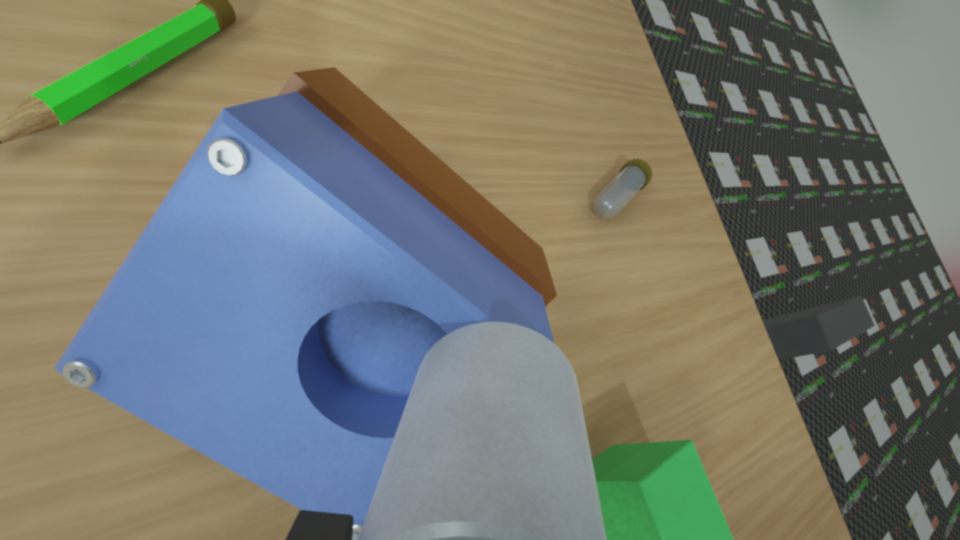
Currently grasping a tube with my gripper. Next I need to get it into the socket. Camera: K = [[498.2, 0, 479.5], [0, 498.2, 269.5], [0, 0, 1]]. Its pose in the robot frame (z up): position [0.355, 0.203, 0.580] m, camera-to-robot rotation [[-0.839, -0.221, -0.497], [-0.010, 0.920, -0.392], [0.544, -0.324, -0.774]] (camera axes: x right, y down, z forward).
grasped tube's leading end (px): (496, 395)
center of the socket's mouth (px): (380, 374)
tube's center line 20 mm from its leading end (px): (490, 462)
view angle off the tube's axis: 35°
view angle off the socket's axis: 37°
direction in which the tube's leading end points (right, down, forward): [0.08, -0.35, 0.93]
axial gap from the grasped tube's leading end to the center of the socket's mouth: 0.0018 m
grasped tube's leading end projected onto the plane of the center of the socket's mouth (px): (495, 389)
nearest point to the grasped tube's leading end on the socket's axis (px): (379, 379)

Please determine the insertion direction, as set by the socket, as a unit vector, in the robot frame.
[-0.37, -0.73, -0.57]

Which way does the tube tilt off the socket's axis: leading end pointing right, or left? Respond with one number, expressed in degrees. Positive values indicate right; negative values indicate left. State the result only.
5

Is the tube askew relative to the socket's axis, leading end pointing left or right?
right

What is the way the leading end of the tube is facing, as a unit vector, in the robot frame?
[-0.45, -0.69, -0.56]

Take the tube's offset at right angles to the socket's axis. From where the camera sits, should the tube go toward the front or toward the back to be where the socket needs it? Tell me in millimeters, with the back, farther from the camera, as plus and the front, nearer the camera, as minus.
-0.6 mm

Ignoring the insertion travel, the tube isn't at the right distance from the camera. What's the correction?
Bring it closer to the camera.

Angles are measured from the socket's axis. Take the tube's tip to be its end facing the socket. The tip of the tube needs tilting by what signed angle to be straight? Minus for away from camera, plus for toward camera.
+3°

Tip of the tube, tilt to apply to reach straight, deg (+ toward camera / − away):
3°

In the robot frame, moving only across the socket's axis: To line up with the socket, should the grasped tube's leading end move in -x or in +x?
+x
